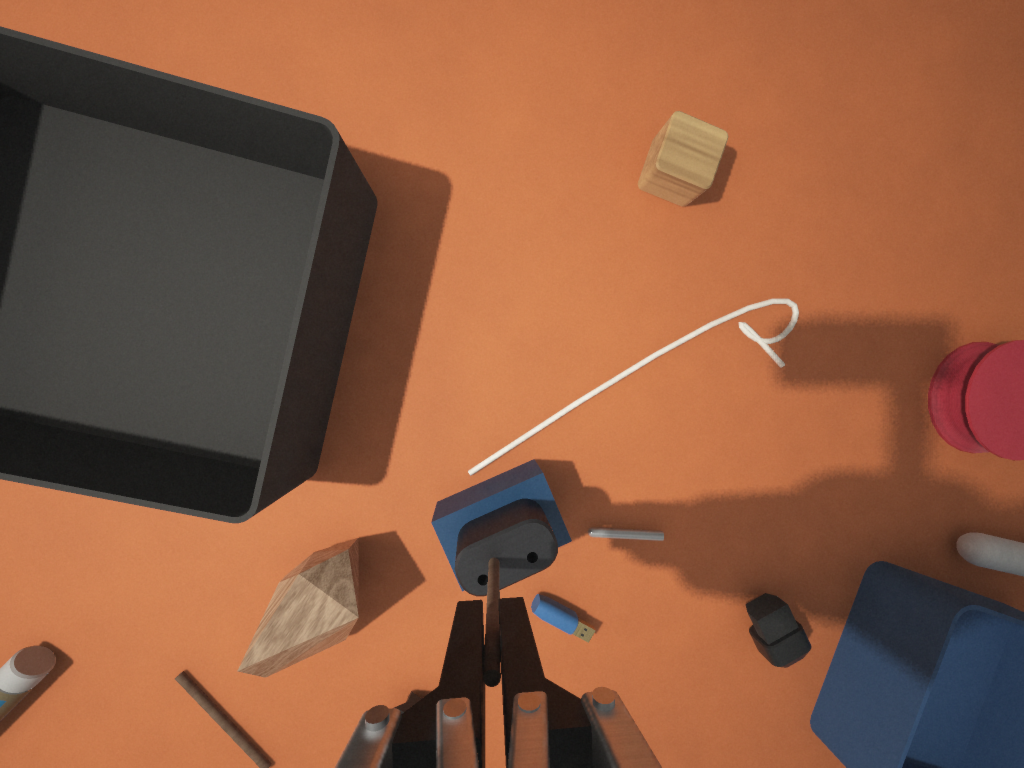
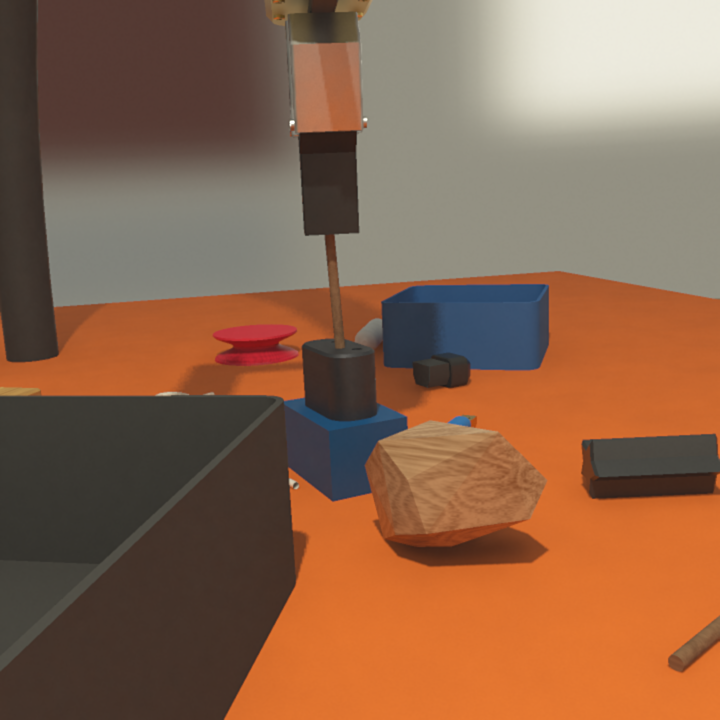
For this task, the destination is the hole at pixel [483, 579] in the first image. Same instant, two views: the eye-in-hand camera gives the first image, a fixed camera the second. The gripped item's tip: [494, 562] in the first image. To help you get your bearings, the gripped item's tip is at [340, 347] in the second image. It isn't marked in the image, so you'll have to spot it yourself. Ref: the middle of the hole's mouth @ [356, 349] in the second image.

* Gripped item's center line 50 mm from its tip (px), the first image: [492, 630]
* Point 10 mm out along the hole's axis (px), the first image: [483, 592]
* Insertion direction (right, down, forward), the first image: [-0.09, -0.04, 1.00]
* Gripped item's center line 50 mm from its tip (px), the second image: [329, 236]
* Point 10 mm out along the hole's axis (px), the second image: [355, 327]
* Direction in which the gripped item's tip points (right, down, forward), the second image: [0.09, 0.96, 0.25]
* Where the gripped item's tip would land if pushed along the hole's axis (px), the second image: [340, 348]
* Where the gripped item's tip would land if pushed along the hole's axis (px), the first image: [494, 562]

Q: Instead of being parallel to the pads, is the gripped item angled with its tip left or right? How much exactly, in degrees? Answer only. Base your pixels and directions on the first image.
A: Right, 1°

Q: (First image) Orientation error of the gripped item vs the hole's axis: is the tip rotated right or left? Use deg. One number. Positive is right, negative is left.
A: 3

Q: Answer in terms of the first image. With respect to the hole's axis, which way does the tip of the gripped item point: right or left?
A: Right

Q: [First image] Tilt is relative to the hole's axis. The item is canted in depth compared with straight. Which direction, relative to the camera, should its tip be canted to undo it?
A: Toward the camera

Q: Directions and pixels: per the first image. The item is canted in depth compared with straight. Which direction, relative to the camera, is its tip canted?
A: Away from the camera

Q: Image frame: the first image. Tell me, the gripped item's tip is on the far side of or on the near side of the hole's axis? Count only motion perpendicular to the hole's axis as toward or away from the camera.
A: Near side

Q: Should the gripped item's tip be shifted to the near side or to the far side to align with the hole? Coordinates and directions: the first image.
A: Far side

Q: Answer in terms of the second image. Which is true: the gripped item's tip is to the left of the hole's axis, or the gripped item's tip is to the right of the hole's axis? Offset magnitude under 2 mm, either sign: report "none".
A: Left

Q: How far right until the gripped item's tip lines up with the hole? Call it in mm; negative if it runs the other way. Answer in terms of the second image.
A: 7

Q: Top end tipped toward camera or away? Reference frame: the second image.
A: toward

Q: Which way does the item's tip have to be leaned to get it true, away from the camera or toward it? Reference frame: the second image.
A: Toward
